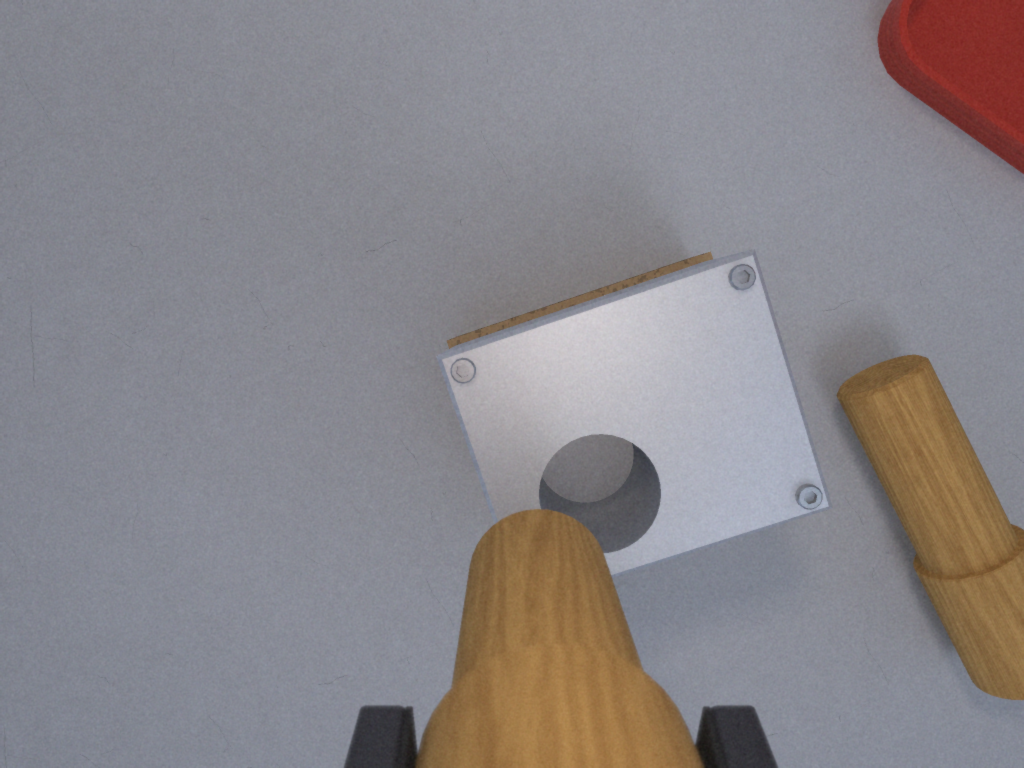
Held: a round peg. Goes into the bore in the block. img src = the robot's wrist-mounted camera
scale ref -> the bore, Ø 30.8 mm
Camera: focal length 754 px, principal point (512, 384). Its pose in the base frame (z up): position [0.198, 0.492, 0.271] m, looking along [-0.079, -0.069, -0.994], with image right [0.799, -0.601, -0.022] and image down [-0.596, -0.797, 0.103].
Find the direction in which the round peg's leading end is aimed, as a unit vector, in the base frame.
[0.00, 0.04, -1.00]

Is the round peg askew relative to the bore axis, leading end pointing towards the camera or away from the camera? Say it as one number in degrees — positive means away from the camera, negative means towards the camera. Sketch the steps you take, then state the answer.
If it were straight, the round peg would be seen about 20° from end-on
It's seen about 22° from end-on
Its tail end leans 22 - 20 = 2° away from the camera, so its leading end points towards the camera
Final answer: -2

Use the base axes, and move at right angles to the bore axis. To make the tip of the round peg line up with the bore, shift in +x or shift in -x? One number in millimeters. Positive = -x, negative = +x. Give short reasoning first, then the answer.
Move right ≈ 17.7 mm, along [0.90, -0.44, 0.00]
Move away from the camera ≈ -7.9 mm, along [-0.44, -0.90, 0.00]
x: 17.7 × 0.9 + -7.9 × -0.44 = 19.4 mm
Final answer: -19.4

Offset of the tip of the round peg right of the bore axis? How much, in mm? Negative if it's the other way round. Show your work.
Leading end at (537, 573), bore at (599, 494)
Gap along the axis ≈ 26.7 mm
Pushed straight in, it lands at (536, 536)
Its miss has a component of 69.9 px left
Scale that way ≈ 3.95 px/mm
Offset = 69.9 / 3.95 = 17.7 mm
Final answer: -17.7

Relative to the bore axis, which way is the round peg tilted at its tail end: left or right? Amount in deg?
right, 1°

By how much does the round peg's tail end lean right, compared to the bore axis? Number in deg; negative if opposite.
1

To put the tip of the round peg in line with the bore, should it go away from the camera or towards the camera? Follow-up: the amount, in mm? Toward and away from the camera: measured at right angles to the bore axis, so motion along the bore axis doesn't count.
towards, 7.9 mm

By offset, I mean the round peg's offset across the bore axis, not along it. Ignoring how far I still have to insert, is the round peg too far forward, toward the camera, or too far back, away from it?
It's too far back.

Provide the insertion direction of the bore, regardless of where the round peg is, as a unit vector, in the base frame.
[0.00, 0.00, -1.00]
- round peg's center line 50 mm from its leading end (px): (549, 697)
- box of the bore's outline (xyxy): [539, 434, 660, 553]
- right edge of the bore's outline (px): (660, 483)
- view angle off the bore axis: 15°
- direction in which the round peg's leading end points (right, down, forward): [0.00, -0.13, 0.99]
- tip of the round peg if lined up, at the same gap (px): (611, 524)
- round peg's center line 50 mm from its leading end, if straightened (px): (541, 688)
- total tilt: 2°
